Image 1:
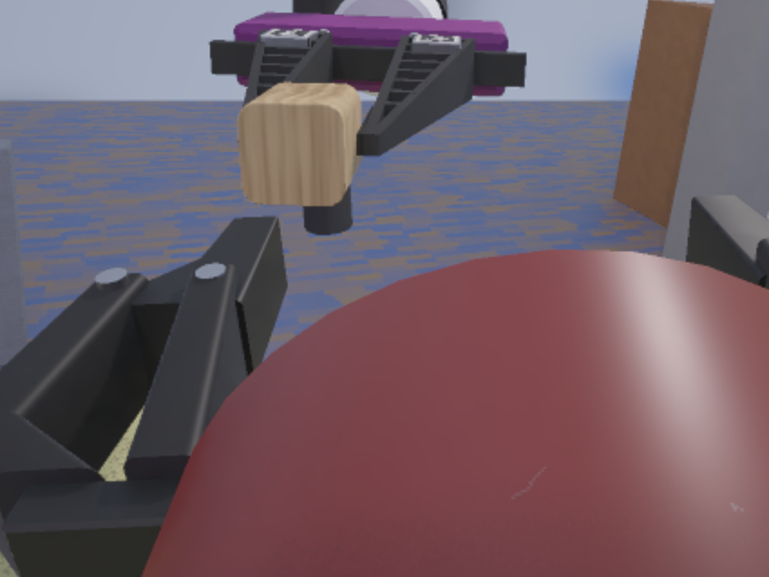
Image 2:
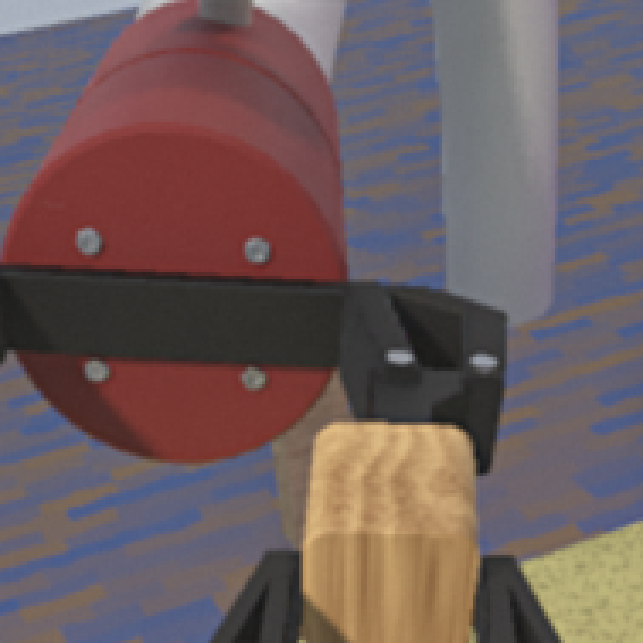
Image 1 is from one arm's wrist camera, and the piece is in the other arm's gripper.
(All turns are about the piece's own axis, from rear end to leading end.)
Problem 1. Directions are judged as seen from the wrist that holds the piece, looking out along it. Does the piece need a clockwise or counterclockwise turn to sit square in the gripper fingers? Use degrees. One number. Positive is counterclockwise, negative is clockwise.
1

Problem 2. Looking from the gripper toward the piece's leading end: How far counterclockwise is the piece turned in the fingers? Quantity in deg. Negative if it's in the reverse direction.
-1
